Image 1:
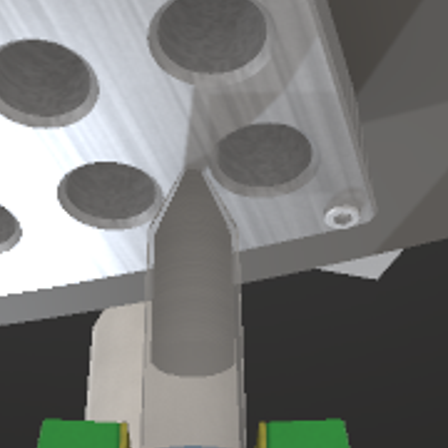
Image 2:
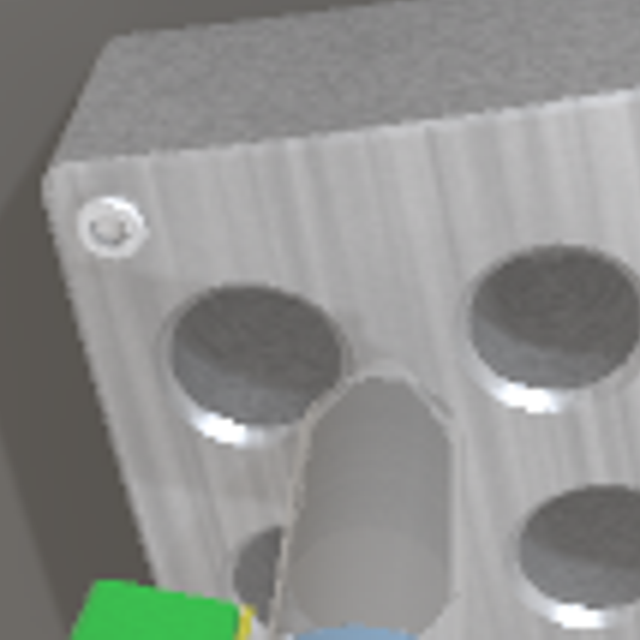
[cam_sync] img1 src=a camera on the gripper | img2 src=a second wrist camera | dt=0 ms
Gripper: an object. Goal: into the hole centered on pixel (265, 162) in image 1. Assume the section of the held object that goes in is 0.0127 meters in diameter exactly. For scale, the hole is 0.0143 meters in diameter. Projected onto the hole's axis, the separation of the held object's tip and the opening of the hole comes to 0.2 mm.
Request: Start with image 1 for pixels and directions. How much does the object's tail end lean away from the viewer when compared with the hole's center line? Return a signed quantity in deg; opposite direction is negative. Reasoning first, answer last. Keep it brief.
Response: Leading end at (193, 170)
30 mm back along its center line: (193, 350)
If it were straight, that would be at (193, 345)
The difference has a component of 5.1 px away from the viewer
At about 3.81 px/mm, that's 5.1 / 3.81 = 1.3 mm
Its tail end leans asin(1.3 / 30) = 2° that way, so its leading end points toward the viewer
So: 2

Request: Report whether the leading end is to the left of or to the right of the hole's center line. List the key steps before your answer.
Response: Leading end at (193, 170), hole at (265, 162)
Gap along the axis ≈ 0.2 mm
Pushed straight in, it lands at (193, 169)
Its miss has a component of 72.4 px to the left
Scale that way ≈ 6.71 px/mm
Offset = 72.4 / 6.71 = 10.8 mm
So: Left
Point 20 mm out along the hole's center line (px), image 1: (273, 273)
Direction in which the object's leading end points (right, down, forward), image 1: [0.00, -0.70, 0.72]
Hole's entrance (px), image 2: (253, 367)
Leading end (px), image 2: (385, 375)
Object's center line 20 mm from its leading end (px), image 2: (376, 503)
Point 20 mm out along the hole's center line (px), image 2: (227, 502)
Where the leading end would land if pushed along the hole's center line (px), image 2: (385, 373)
